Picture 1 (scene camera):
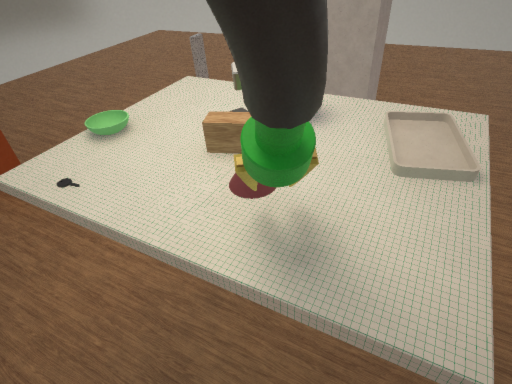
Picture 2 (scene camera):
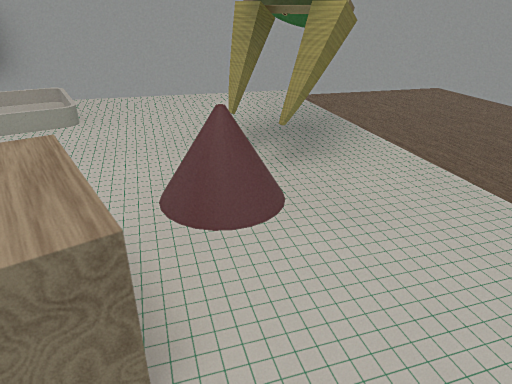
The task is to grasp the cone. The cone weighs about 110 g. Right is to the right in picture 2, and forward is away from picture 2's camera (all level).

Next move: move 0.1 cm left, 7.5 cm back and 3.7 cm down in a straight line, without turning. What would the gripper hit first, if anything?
The cone
